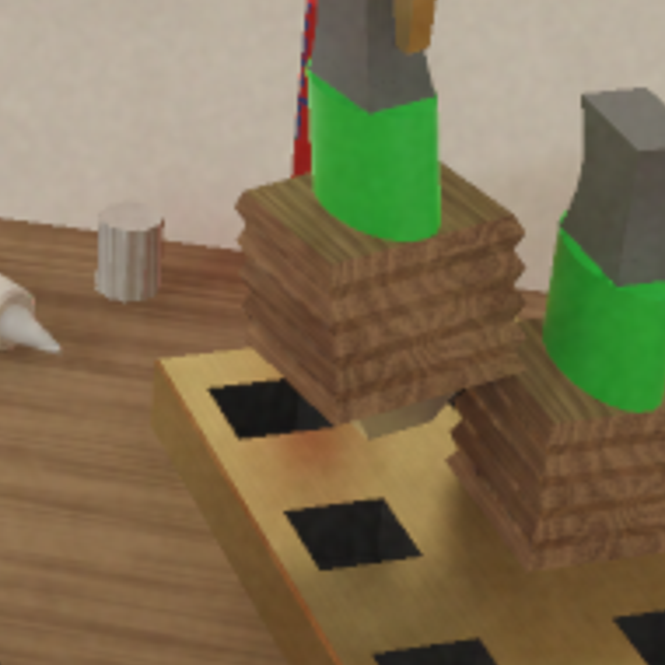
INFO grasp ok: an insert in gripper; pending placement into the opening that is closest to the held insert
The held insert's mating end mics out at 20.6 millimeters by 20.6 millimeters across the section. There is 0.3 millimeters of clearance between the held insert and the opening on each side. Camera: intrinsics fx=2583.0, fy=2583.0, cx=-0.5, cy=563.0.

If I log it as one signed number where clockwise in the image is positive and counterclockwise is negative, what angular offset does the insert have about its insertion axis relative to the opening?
-6°
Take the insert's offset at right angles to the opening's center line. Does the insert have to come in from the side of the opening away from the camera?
Yes
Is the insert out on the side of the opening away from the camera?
Yes
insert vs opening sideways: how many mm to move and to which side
3.5 mm, left
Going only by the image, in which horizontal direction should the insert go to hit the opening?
Leftward
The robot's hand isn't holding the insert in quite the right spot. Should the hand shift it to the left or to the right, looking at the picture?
It should shift it to the left.
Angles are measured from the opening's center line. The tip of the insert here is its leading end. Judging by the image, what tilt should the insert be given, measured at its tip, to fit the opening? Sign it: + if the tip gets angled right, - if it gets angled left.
-8°
